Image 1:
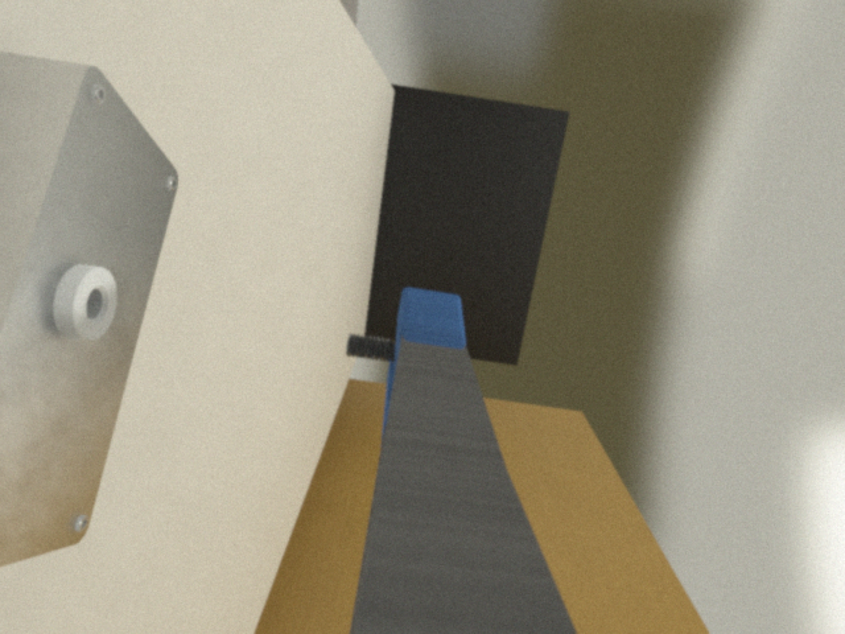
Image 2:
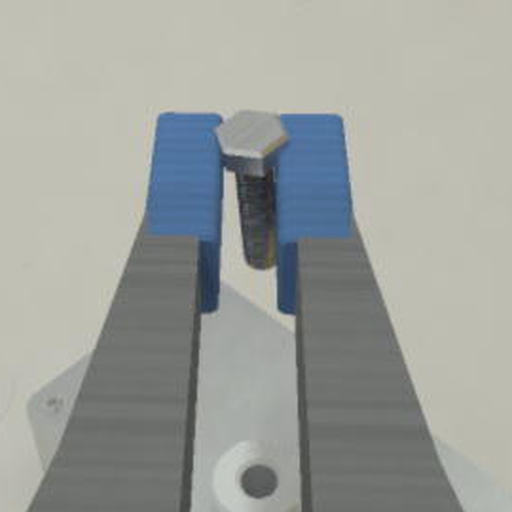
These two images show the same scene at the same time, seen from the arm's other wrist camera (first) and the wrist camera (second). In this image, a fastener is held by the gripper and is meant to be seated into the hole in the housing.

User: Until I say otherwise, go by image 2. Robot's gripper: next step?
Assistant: Swing the fastener's rear end 2 degrees right and 3 degrees away from the camera, pivoting on its tip. Move the fastener 2.1 mm left and 1.3 mm toward the camera. Then push it straight in.
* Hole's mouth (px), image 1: (97, 304)
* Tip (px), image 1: (348, 344)
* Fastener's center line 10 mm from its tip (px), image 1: (388, 350)
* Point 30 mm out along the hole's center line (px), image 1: (224, 322)
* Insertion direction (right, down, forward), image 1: [-0.99, -0.14, -0.02]
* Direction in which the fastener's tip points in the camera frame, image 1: [-0.99, -0.14, 0.04]
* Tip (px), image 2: (262, 257)
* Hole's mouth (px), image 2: (258, 478)
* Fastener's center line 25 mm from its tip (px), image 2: (251, 141)
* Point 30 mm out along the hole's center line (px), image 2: (254, 381)
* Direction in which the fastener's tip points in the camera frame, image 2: [0.10, 0.75, 0.66]
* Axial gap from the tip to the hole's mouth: 59.7 mm
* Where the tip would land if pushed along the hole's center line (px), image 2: (269, 472)
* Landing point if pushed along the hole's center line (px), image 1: (102, 309)
